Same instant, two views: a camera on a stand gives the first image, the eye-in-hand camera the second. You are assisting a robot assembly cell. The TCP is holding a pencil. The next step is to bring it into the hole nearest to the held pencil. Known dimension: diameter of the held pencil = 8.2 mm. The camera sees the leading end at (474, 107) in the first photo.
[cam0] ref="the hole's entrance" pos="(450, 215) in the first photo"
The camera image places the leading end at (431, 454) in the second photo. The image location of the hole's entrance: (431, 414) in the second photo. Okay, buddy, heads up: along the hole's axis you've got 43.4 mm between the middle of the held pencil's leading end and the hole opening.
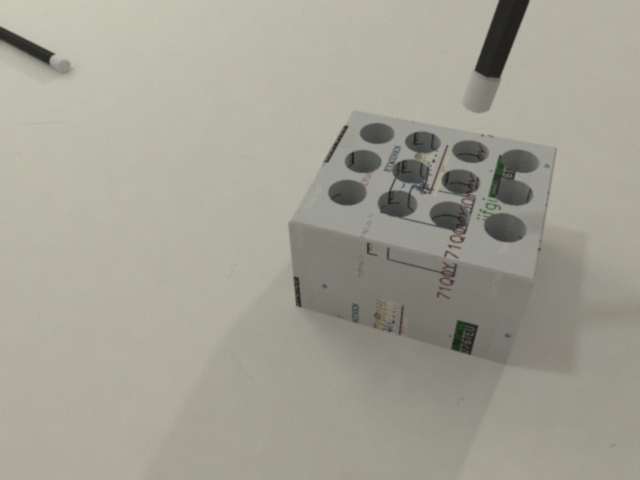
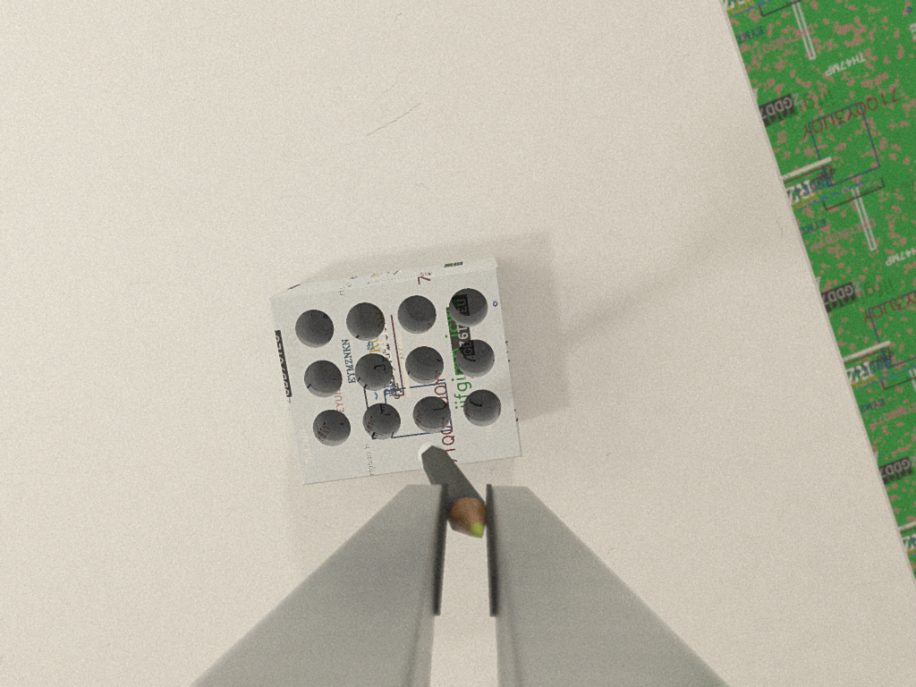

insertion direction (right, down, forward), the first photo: [0.03, 0.69, 0.72]
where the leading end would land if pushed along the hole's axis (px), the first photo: (454, 218)
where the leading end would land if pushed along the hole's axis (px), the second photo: (437, 417)
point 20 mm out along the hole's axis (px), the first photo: (458, 168)
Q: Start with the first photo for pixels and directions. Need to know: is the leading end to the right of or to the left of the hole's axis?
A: right
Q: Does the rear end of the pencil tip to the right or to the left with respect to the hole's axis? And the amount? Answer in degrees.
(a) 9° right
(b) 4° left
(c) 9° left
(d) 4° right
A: a
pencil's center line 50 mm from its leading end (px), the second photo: (447, 480)
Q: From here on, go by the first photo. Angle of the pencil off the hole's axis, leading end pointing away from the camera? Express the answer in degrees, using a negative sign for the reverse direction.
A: -9
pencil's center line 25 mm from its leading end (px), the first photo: (506, 20)
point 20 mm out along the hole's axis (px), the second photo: (429, 430)
